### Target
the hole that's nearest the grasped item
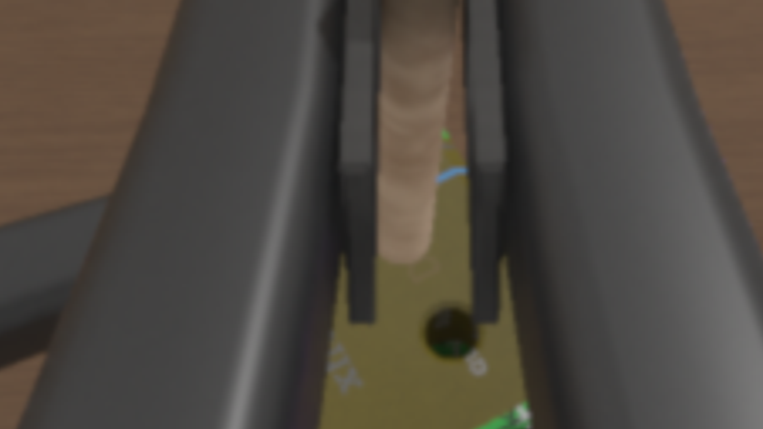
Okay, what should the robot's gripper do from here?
Tilt the grasped item's tail end 2.2 degrees left and 5.1 degrees to the far side, pivoting on its tip. Shift the grasped item 4.4 mm right and 0.6 mm to the near side. Then push it straight in.
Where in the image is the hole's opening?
(451, 331)
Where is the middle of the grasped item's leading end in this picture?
(401, 237)
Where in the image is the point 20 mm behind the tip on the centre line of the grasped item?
(408, 146)
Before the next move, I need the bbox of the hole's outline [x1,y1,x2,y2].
[424, 305, 479, 358]
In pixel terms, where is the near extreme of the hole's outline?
(452, 358)
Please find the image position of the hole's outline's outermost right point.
(479, 331)
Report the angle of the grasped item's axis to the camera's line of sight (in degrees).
19.0
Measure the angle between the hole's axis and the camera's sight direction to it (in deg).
21.0
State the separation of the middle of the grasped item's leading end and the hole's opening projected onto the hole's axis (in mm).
19.7
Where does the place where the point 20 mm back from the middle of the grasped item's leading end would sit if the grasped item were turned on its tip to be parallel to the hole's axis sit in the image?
(397, 124)
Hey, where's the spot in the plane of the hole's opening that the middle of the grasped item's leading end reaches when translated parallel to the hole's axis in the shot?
(404, 325)
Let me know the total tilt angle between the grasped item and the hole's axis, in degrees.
5.6
